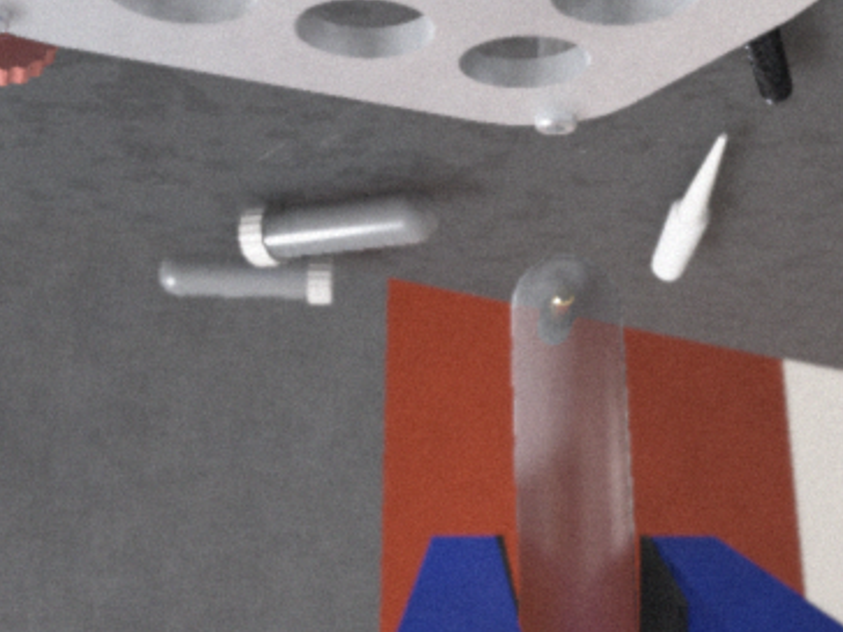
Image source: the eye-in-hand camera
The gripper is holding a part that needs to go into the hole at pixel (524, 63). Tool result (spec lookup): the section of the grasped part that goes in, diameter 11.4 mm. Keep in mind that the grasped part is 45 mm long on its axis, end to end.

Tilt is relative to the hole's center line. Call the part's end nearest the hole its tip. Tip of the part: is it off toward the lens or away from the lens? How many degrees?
Toward the lens, 3°
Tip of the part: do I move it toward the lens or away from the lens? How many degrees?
Away from the lens, 3°
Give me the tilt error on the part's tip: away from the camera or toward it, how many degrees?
Toward the camera, 3°
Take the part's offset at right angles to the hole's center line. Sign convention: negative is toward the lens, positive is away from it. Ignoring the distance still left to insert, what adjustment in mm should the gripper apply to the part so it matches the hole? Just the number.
-12.5
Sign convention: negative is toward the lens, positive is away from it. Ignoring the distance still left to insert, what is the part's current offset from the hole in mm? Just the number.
12.5
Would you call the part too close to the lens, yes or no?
No
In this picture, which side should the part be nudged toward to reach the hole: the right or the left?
It should be nudged toward the left.
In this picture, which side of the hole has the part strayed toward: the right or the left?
It has strayed toward the right.
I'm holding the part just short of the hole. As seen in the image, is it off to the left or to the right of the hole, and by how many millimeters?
To the right, 3.6 mm
